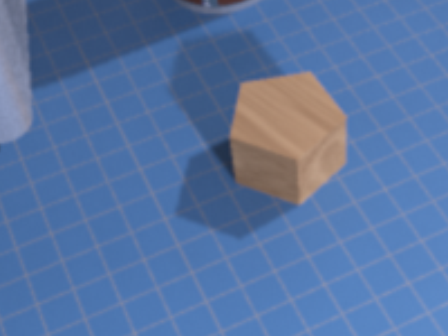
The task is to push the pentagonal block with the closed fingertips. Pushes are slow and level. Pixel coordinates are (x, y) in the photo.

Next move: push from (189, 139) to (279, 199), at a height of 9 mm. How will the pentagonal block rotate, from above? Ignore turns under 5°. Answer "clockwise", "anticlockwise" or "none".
anticlockwise
